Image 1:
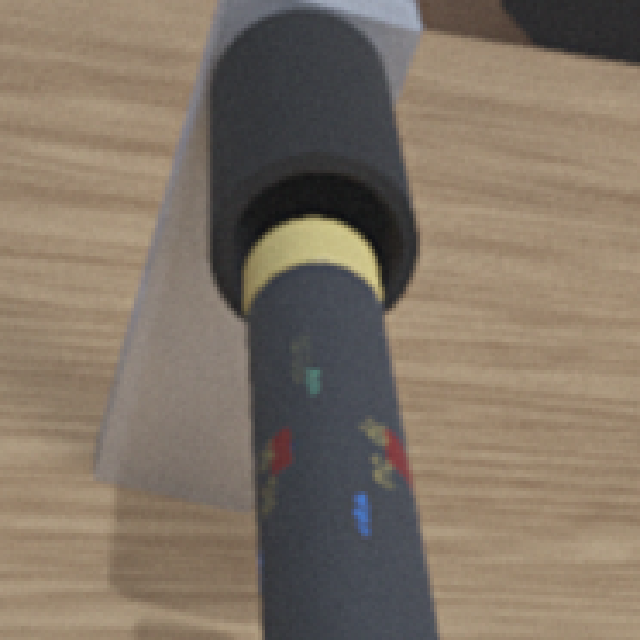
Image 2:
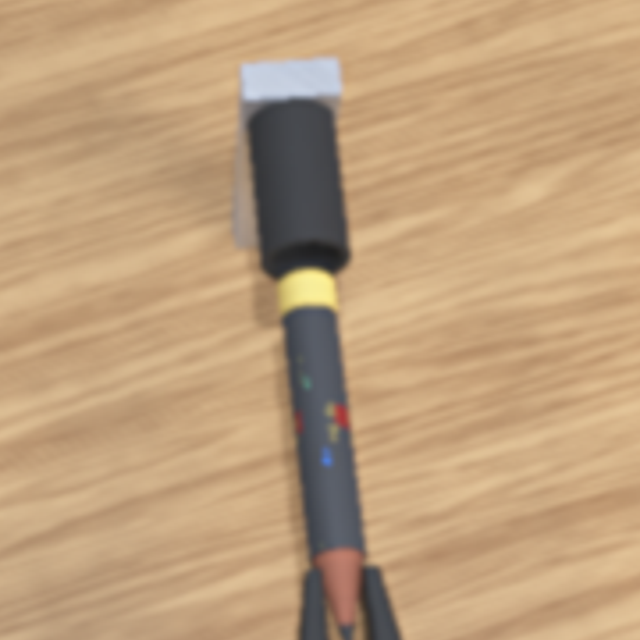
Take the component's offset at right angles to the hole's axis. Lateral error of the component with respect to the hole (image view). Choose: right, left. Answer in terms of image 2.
Left
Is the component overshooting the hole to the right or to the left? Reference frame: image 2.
left
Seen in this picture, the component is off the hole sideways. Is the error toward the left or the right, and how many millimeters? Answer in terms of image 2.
Toward the left, 0.8 mm
